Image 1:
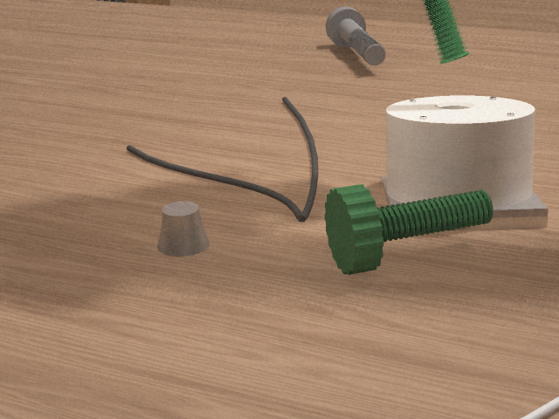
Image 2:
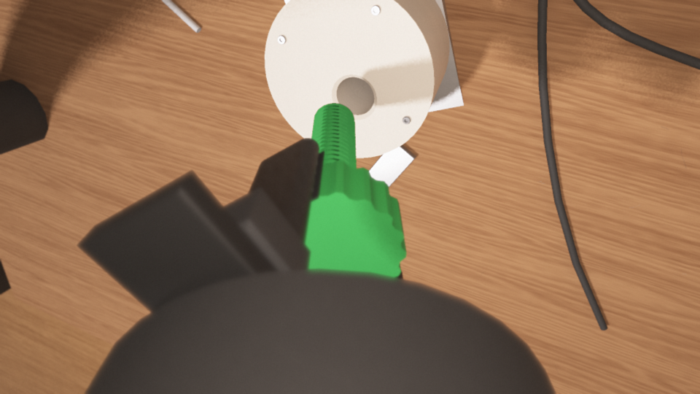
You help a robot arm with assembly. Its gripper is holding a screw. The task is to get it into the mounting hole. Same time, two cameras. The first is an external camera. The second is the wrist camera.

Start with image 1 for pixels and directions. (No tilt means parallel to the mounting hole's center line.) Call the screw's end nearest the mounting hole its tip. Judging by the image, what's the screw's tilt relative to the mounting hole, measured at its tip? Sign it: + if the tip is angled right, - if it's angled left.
18°

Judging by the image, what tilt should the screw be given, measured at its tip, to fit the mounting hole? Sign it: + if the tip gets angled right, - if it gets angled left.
-18°

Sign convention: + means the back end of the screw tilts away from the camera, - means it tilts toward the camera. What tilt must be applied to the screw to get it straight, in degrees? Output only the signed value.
-5
